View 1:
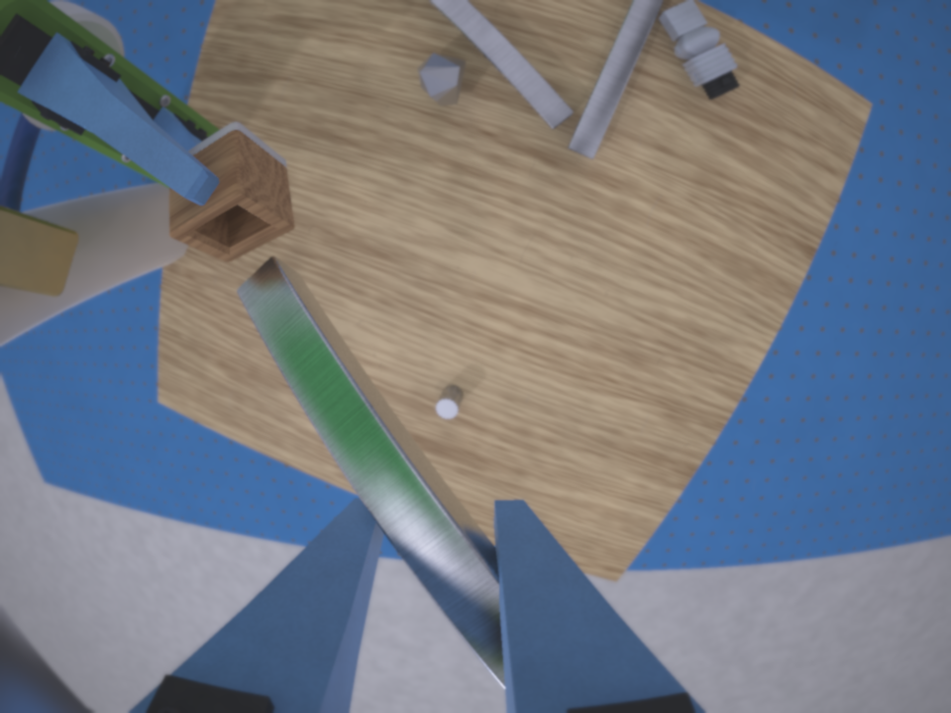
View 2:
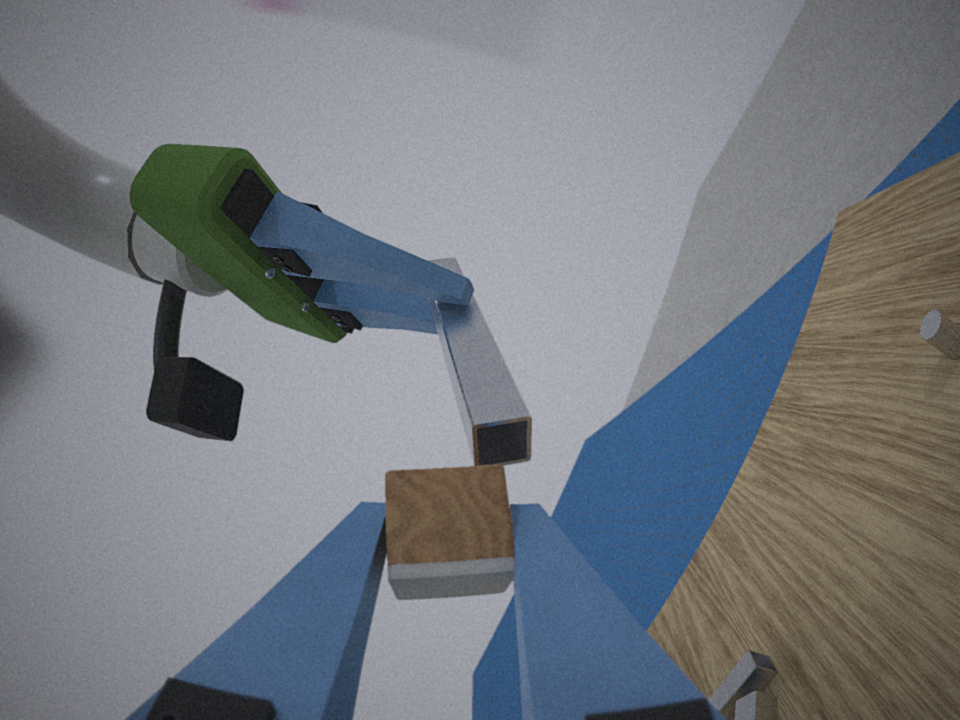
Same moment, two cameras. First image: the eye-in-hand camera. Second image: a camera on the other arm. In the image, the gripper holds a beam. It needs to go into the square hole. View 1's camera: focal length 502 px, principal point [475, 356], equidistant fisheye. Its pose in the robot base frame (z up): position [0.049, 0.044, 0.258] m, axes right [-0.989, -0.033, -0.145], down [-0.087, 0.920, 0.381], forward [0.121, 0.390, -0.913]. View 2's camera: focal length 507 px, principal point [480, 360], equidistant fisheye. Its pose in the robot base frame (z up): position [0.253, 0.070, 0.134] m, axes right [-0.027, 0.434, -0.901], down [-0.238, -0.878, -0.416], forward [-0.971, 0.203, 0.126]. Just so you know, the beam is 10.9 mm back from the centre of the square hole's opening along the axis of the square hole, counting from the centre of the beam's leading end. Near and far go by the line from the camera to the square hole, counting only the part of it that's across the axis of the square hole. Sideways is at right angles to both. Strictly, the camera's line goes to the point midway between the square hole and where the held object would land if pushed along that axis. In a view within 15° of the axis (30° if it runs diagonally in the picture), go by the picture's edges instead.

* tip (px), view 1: [268, 282]
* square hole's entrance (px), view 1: [233, 231]
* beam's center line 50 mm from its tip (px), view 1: [355, 420]
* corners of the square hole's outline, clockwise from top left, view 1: [193, 234], [236, 208], [272, 229], [230, 251]
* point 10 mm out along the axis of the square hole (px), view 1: [236, 263]
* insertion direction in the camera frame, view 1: [-0.27, -0.94, 0.20]
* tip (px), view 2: [502, 444]
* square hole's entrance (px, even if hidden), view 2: [444, 489]
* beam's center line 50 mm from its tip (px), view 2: [467, 348]
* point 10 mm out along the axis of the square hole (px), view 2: [441, 452]
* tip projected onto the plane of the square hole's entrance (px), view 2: [508, 484]
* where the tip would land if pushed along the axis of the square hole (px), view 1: [264, 249]
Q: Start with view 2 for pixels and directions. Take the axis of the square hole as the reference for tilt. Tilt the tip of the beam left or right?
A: Left
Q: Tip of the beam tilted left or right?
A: Right
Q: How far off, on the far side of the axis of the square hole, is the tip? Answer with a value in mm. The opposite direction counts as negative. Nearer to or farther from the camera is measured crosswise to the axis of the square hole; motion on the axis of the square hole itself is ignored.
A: 1
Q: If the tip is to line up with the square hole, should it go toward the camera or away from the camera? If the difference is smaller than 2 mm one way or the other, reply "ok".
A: ok
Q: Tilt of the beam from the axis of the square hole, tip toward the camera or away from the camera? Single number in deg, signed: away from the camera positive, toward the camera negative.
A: -23
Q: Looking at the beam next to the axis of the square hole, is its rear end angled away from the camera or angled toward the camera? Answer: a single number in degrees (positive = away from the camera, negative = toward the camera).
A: 23
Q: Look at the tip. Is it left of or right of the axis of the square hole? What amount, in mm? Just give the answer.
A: right, 15 mm
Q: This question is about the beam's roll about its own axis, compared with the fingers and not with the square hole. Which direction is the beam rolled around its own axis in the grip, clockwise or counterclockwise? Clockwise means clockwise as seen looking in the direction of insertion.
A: counterclockwise
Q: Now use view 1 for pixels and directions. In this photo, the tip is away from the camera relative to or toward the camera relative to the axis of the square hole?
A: away
